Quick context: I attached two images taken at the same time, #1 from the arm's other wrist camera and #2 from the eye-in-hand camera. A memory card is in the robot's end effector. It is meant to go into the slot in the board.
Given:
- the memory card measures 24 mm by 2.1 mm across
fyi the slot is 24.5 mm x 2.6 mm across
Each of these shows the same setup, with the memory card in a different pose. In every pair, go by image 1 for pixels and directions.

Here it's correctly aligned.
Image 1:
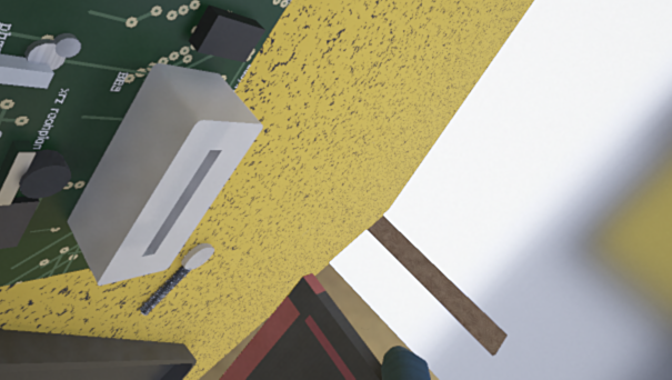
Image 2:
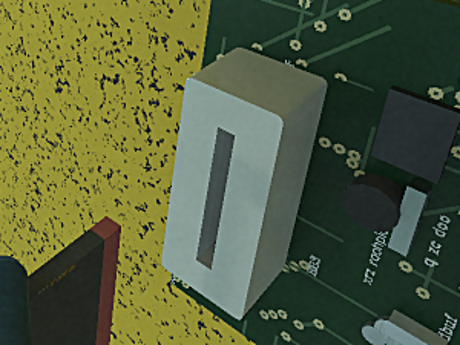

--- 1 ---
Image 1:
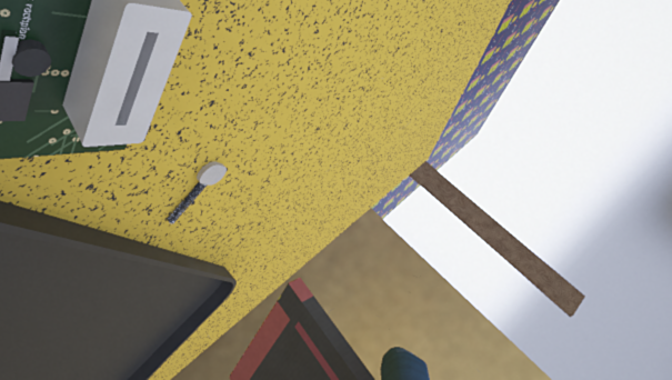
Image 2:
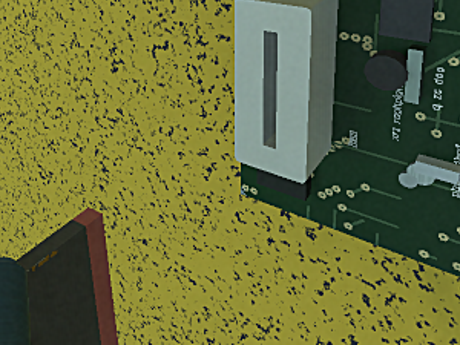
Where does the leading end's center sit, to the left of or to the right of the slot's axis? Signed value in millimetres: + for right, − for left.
-4.3
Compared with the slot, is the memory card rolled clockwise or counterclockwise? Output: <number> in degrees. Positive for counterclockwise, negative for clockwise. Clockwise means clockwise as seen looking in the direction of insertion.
4
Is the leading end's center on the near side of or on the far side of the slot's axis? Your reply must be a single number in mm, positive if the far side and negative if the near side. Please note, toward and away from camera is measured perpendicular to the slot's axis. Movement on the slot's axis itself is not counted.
-3.5
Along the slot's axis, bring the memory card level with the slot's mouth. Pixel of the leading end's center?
(109, 80)
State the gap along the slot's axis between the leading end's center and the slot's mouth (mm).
60.1

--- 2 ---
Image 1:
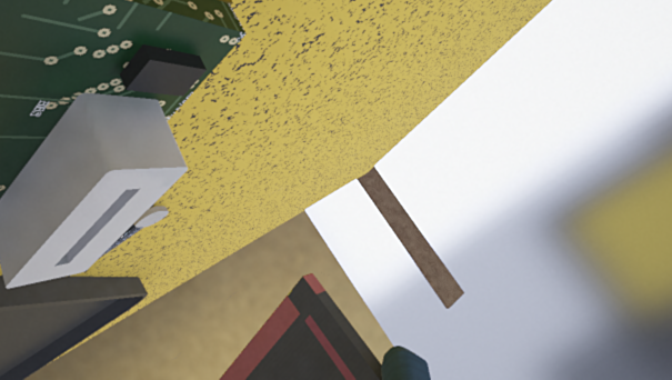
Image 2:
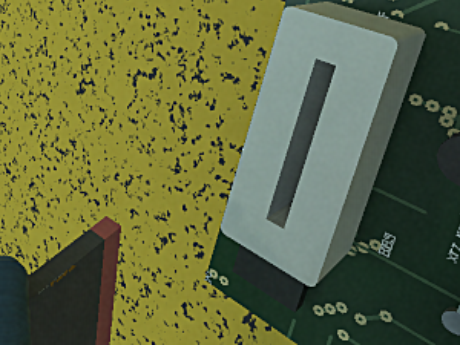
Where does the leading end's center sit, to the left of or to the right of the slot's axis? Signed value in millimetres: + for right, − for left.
16.6
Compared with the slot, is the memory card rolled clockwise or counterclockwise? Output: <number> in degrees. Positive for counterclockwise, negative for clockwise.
0
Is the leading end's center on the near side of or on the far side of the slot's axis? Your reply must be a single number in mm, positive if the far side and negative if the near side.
-9.2
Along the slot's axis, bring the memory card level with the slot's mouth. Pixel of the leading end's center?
(190, 168)
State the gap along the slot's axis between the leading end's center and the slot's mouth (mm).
27.4

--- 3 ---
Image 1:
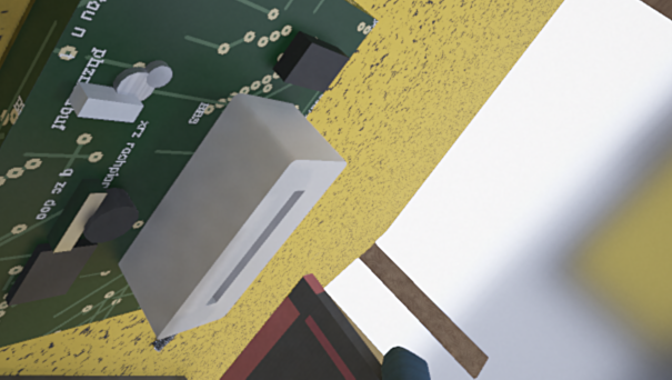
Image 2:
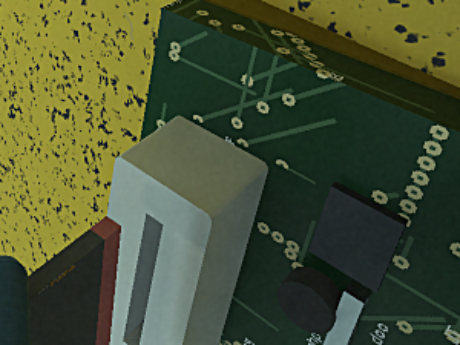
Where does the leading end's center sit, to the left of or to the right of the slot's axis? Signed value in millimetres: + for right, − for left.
-5.2
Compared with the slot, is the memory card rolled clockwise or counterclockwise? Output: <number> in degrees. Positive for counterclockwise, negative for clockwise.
3
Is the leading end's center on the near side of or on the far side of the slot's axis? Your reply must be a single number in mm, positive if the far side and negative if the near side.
3.2
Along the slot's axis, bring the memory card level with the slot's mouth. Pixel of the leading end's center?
(228, 278)
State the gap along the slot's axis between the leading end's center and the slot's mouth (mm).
9.1
